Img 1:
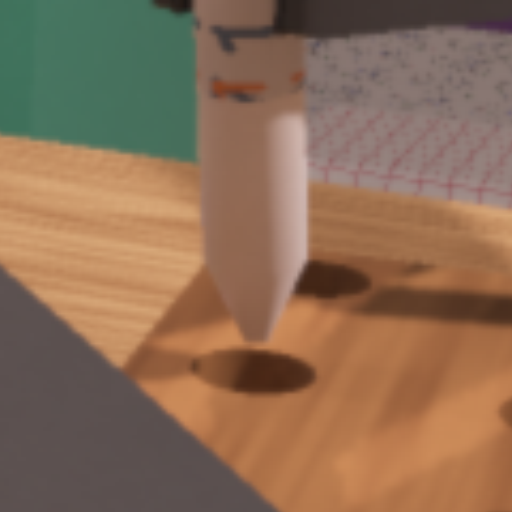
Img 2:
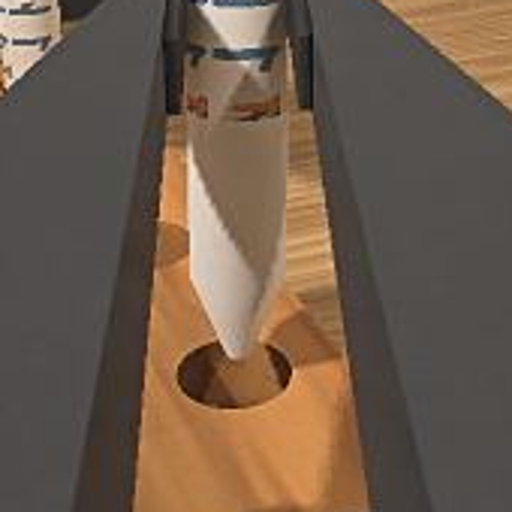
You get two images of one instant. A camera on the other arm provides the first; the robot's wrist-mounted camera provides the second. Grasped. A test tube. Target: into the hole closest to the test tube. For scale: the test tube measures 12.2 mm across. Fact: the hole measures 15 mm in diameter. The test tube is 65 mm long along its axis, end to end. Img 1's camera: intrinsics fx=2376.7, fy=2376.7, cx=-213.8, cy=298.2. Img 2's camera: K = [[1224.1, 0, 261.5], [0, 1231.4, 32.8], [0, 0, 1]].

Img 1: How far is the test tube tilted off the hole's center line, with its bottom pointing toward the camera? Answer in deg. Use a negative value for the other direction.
-5
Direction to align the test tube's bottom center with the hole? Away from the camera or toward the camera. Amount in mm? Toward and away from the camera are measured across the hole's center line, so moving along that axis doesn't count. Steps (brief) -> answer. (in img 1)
Img 1: bottom at (256, 339), hole at (253, 370)
Img 2: bottom at (238, 353), hole at (234, 372)
Let g be the gap along the axis, d the offset away from img 1's camera, and s the offset to the right in img 1
s ≈ 0.1 mm
In img 1 it looks 3.9 mm out along the axis: 0.93 g + 0.36 d = 3.9
In img 2 it looks 2.3 mm out along the axis: 0.81 g - 0.49 d - 0.31 s = 2.3
Solving: g = 3.7 mm, d = 1.3 mm
So: toward, 1.3 mm
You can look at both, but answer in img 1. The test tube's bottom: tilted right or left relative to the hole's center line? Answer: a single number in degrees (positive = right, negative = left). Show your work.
Bottom at (256, 339)
30 mm back along its center line: (251, 104)
If it were straight, that would be at (275, 97)
The difference has a component of 23.1 px left
At about 8.82 px/mm, that's 23.1 / 8.82 = 2.6 mm
Its tail end leans asin(2.6 / 30) = 5° that way, so its bottom points right
So: 5
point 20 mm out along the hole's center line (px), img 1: (265, 212)
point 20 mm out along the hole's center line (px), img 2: (229, 235)
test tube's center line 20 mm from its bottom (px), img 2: (237, 205)
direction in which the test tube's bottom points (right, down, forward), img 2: [0.00, 0.97, 0.22]
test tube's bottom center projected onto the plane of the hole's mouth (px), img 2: (239, 377)
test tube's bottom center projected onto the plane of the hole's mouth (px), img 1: (254, 367)
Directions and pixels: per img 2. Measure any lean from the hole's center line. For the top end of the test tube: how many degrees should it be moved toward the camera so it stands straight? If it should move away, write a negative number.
+7°
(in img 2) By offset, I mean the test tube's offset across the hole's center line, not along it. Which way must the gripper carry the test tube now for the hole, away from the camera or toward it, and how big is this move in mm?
Away from the camera, 1.1 mm.
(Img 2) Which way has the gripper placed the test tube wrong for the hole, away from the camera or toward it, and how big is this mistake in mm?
Toward the camera, 1.1 mm.
